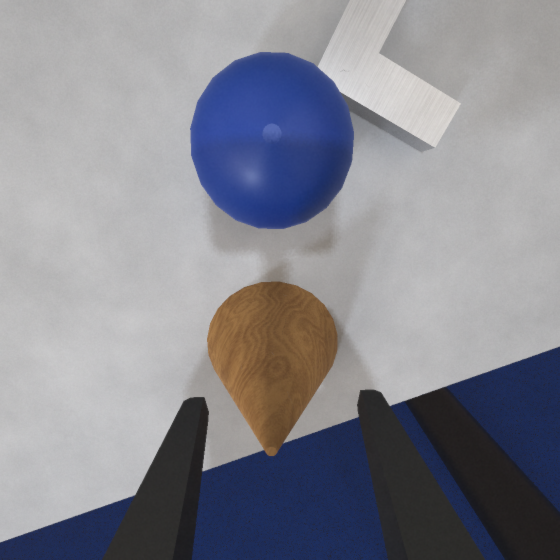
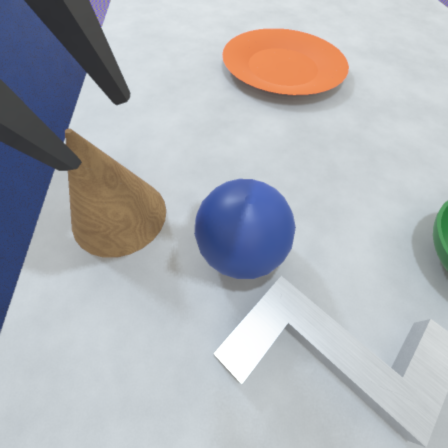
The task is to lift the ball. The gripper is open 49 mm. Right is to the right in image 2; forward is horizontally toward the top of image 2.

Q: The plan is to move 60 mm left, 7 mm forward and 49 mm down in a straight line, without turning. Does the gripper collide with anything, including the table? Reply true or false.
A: false
